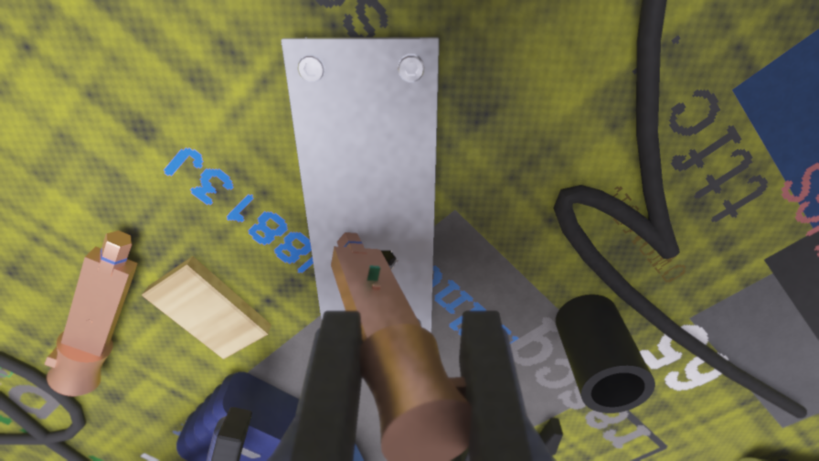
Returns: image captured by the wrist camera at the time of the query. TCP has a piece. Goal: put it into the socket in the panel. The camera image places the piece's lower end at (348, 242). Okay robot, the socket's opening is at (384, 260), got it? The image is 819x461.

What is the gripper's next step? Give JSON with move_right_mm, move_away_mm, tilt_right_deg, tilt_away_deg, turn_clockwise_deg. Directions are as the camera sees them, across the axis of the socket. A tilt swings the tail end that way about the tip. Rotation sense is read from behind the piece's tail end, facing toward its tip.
{"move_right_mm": 9.6, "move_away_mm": 5.2, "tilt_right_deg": -16, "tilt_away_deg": 10, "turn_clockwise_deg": -14}
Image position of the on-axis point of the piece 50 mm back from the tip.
(406, 375)
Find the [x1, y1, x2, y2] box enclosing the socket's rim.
[371, 250, 396, 269]
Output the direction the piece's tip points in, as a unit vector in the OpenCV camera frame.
[-0.30, -0.42, 0.86]
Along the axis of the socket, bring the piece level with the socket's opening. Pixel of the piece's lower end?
(349, 239)
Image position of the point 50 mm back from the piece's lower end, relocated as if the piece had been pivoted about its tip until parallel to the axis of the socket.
(314, 411)
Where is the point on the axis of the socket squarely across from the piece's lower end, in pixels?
(383, 263)
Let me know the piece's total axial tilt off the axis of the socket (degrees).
19°
